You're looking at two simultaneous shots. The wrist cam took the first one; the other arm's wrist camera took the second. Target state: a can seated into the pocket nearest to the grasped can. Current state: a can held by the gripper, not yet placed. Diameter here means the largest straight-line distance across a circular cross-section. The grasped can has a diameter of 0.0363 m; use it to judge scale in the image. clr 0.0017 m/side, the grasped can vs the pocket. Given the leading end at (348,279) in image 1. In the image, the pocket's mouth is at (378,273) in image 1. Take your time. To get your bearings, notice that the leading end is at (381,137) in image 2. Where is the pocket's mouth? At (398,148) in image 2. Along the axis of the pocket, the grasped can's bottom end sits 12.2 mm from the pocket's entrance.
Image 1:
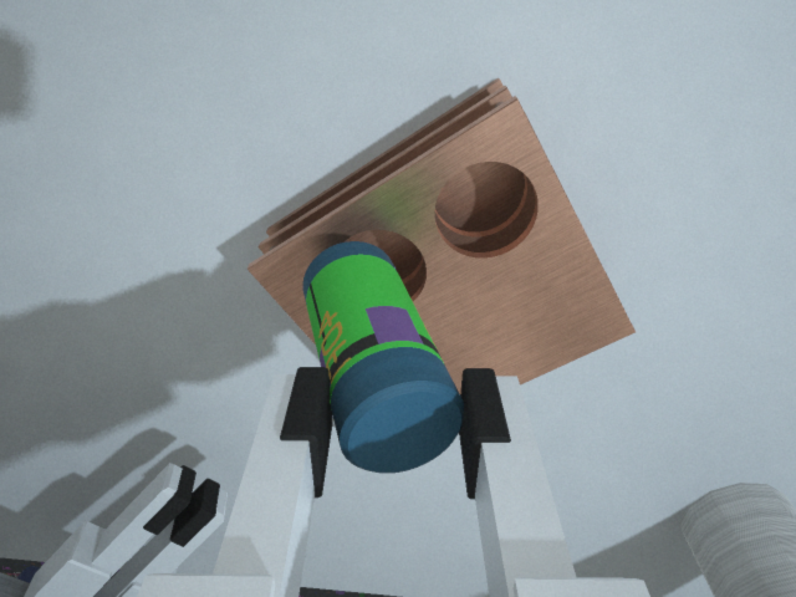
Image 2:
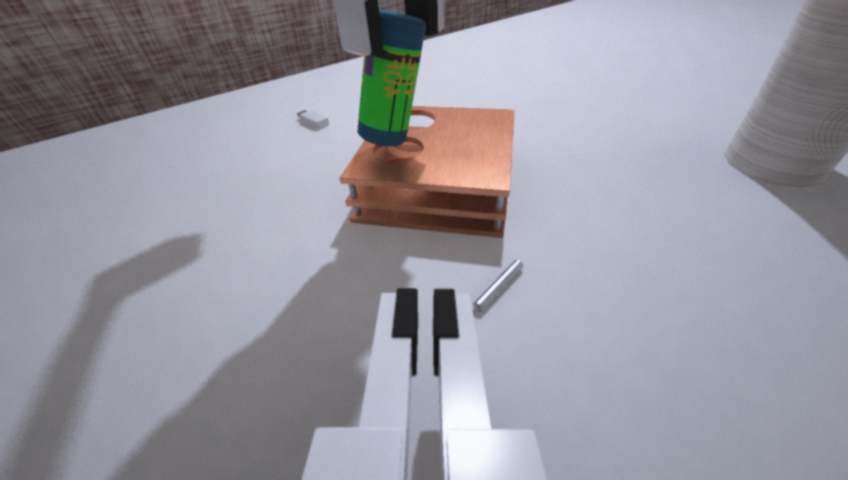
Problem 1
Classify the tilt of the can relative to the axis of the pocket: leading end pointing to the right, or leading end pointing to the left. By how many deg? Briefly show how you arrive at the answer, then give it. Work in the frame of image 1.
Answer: Leading end at (348,279)
50 mm back along its center line: (380,365)
If it were straight, that would be at (335,359)
The difference has a component of 45.0 px to the right
At about 3.21 px/mm, that's 45.0 / 3.21 = 14.0 mm
Its tail end leans asin(14.0 / 50) = 16° that way, so its leading end points to the left
Answer: 16 deg left
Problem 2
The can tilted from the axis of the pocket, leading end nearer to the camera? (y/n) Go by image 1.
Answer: yes
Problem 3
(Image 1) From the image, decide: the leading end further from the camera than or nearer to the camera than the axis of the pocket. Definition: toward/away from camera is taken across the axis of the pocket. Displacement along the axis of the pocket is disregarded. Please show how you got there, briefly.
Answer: Image 1: leading end at (348,279), pocket at (378,273)
Image 2: leading end at (381,137), pocket at (398,148)
Let g be the gap along the axis, d the offset away from image 1's camera, and s the offset to the right in image 1
s ≈ -11.6 mm
In image 1 it looks 3.1 mm out along the axis: 0.49 g + 0.87 d + 0.05 s = 3.1
In image 2 it looks 8.8 mm out along the axis: 0.88 g - 0.41 d + 0.25 s = 8.8
Solving: g = 12.1 mm, d = -2.6 mm
Answer: nearer
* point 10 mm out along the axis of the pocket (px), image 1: (377,286)
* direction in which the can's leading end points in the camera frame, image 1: [-0.27, -0.56, 0.78]
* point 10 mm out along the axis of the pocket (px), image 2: (396,136)
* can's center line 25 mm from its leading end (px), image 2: (386,103)
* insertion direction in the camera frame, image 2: [0.05, 0.72, 0.69]
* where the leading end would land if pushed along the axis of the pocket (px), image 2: (383,152)
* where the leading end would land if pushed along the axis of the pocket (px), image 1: (351,265)
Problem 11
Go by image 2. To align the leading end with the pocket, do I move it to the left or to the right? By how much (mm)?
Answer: 11.3 mm right
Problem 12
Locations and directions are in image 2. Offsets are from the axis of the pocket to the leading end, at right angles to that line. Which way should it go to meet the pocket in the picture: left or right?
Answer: Right
